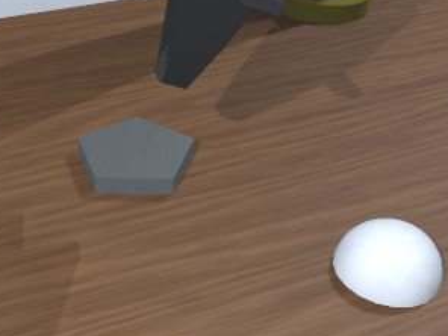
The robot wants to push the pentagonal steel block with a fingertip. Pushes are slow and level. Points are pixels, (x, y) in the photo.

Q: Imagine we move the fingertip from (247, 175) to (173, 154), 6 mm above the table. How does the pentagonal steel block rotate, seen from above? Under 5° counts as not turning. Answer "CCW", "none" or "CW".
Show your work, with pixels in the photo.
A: In the photo, it goes mostly left.
The center of mass is at (135, 156).
The push's line passes above the center of mass.
Pushing left, above the center of mass, turns it counterclockwise.
Answer: CCW
